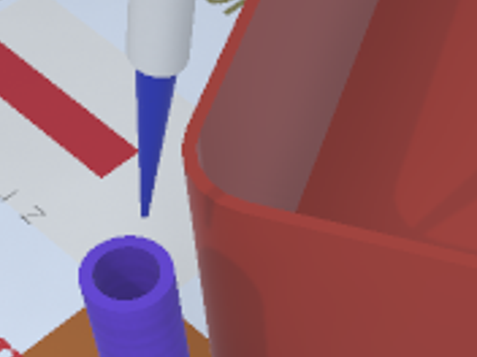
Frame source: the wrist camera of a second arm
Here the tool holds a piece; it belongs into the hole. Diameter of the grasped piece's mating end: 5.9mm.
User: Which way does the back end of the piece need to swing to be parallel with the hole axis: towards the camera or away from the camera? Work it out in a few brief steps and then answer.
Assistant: If it were straight, the piece would be seen about 41° from end-on
It's seen about 36° from end-on
Its back end leans 41 - 36 = 5° towards the camera, so its lower end points away from the camera
Final answer: away
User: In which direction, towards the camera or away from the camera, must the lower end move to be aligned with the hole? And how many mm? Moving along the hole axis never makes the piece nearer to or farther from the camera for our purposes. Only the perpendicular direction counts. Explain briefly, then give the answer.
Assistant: Lower end at (144, 215), hole at (126, 273)
Gap along the axis ≈ 4.5 mm
Pushed straight in, it lands at (148, 234)
Its miss has a component of 34.8 px away from the camera
Scale that way ≈ 5.04 px/mm
Offset = 34.8 / 5.04 = 6.9 mm
Final answer: 6.9 mm towards
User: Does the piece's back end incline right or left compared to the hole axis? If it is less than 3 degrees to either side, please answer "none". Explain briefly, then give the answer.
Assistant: Lower end at (144, 215)
30 mm back along its center line: (155, 81)
If it were straight, that would be at (116, 68)
The difference has a component of 35.7 px right
At about 7.52 px/mm, that's 35.7 / 7.52 = 4.7 mm
Its back end leans asin(4.7 / 30) = 9° that way, so its lower end points left
Final answer: right
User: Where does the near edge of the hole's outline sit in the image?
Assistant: (131, 299)
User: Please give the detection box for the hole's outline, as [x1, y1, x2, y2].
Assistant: [92, 246, 160, 300]
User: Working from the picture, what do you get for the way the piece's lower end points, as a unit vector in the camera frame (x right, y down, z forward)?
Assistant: [-0.23, 0.42, 0.88]
